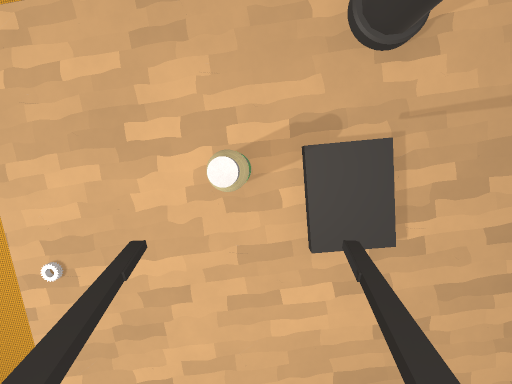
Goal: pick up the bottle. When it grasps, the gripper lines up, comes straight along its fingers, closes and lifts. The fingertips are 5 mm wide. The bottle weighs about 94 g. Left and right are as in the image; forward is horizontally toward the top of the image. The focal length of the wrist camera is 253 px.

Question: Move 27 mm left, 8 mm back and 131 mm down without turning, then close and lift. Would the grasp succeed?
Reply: No

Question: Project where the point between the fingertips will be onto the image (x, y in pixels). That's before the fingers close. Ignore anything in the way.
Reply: (227, 212)

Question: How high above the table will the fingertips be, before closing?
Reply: 67 mm
